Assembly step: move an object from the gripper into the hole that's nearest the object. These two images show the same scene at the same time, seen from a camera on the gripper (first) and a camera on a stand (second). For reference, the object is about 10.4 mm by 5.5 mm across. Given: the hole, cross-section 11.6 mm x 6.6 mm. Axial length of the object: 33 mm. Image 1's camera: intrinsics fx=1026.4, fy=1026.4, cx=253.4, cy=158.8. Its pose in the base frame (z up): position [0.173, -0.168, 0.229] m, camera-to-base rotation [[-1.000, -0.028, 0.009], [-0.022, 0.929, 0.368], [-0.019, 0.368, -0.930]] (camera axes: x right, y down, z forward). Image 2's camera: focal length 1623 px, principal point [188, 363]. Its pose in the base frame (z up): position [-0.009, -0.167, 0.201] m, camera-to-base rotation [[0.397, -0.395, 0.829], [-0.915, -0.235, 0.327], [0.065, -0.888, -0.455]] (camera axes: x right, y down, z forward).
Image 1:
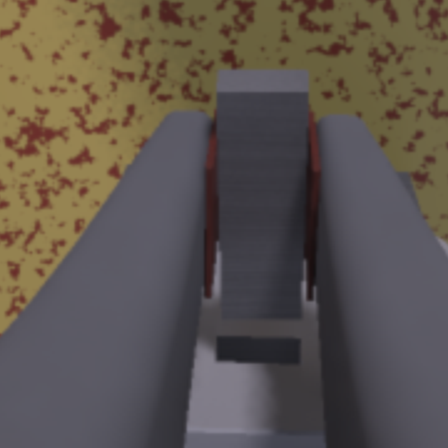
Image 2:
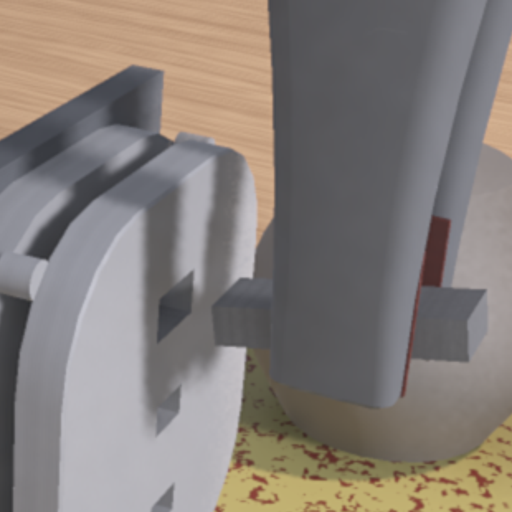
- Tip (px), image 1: [261, 305]
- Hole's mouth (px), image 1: [258, 349]
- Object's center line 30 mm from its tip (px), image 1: [262, 105]
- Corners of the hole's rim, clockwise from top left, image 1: [217, 335], [300, 338], [302, 364], [214, 362]
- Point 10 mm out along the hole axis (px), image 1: [260, 284]
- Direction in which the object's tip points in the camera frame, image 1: [0.00, 0.85, 0.53]
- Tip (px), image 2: [227, 311]
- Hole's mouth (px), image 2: [175, 306]
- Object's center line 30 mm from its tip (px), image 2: [452, 324]
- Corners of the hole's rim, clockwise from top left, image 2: [159, 299], [194, 268], [191, 312], [156, 345]
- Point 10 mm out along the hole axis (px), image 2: [245, 323]
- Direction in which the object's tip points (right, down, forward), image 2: [-0.92, -0.07, 0.39]
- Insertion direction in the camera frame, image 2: [-0.92, -0.23, 0.33]
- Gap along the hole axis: 7 mm
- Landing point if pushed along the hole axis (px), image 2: [175, 298]
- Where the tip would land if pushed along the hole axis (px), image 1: [260, 354]
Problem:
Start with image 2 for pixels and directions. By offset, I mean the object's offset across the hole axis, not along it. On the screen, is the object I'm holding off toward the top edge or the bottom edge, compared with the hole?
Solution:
top
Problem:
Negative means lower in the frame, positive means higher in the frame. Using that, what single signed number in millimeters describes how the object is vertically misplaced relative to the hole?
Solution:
+1 mm
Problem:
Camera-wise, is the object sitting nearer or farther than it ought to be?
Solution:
nearer
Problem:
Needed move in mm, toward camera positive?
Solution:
-1 mm
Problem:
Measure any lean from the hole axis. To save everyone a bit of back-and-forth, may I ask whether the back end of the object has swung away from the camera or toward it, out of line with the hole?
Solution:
Toward
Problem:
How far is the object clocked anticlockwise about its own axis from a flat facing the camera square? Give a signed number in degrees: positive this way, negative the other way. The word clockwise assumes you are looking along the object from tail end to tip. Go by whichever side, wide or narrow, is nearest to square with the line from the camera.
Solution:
23
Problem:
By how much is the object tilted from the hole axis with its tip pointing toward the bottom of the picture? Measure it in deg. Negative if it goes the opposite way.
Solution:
10
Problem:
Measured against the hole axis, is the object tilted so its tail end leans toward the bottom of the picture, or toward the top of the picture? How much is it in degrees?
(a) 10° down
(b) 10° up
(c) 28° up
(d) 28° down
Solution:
b
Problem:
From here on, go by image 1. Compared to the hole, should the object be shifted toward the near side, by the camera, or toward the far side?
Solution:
Toward the far side, 1 mm.
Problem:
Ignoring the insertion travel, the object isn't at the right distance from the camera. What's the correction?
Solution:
Move it farther from the camera.
